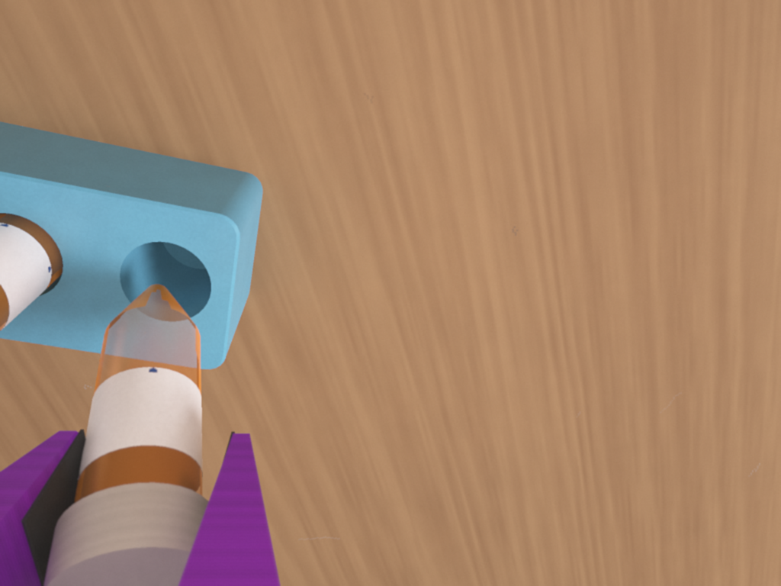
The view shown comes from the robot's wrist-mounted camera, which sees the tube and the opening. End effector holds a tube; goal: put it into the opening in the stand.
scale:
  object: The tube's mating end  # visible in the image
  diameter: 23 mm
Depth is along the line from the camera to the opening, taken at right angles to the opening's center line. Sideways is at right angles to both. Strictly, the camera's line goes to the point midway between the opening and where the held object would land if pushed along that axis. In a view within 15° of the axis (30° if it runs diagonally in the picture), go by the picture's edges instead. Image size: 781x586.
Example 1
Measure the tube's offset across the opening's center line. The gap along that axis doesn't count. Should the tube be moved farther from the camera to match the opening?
No
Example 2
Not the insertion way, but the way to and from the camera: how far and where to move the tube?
2.8 mm closer to the camera
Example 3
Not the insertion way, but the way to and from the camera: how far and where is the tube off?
2.8 mm too far from the camera
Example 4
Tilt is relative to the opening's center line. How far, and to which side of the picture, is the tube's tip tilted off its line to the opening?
17° to the left
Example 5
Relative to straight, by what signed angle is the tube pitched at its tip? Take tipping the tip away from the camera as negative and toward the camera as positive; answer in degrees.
+2°
